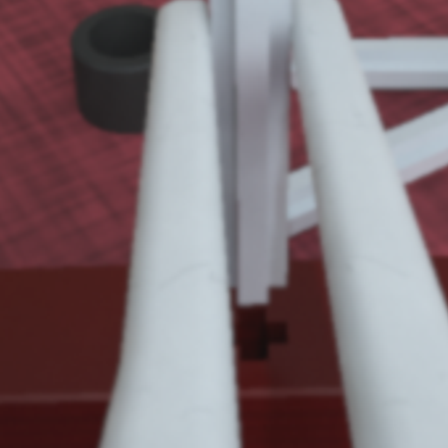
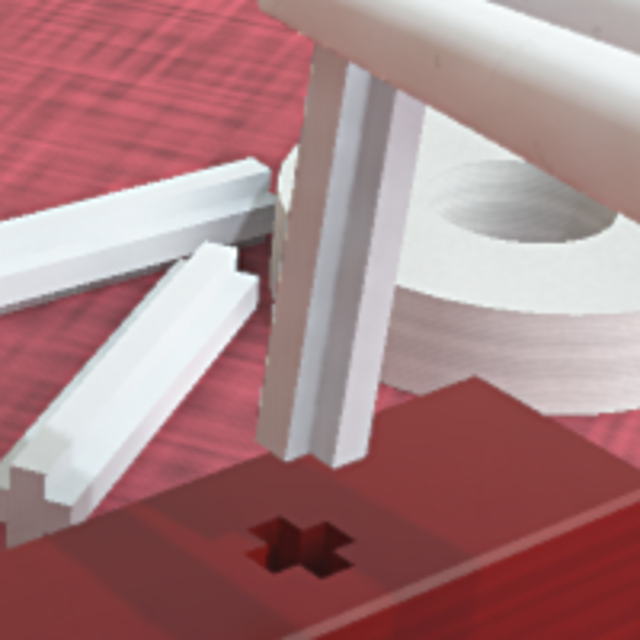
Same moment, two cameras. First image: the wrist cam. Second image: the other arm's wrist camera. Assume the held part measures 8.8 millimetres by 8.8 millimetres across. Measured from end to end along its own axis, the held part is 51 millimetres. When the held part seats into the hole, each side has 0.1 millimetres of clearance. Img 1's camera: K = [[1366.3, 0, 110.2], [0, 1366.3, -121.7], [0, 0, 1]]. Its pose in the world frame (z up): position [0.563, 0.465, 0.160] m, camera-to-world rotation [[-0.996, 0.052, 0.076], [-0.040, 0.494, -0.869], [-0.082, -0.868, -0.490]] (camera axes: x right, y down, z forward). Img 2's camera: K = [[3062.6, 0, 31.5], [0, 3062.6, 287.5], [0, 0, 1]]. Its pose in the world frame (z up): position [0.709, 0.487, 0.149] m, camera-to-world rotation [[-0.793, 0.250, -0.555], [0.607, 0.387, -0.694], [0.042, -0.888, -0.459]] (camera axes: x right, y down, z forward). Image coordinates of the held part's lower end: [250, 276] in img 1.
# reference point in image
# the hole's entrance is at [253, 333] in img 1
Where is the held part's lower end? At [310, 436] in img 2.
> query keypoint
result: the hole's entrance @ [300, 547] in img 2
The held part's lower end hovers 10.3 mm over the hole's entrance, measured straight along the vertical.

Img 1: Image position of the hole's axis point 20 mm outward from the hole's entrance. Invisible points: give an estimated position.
[248, 219]

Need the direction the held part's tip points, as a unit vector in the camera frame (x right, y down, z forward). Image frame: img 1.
[0.06, 0.84, 0.54]

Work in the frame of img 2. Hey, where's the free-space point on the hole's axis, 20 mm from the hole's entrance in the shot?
[321, 327]

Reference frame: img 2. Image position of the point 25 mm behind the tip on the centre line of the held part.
[357, 152]

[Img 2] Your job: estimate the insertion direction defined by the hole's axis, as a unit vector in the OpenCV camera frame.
[-0.04, 0.89, 0.46]

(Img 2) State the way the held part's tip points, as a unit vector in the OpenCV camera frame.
[-0.10, 0.87, 0.48]

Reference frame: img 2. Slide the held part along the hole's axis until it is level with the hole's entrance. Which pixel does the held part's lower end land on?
[300, 547]

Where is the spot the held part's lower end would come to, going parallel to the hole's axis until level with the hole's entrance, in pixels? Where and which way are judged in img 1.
[253, 332]

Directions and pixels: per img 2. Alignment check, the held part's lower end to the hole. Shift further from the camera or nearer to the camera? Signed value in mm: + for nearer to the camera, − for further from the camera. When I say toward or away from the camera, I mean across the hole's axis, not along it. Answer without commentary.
0.0

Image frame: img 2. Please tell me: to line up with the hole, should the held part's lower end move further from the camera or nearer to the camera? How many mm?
0.0 mm

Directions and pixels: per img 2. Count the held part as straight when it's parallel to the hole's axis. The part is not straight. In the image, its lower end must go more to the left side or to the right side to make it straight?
right

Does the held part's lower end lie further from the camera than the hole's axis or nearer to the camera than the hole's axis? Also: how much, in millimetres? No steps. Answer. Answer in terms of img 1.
0.0 mm
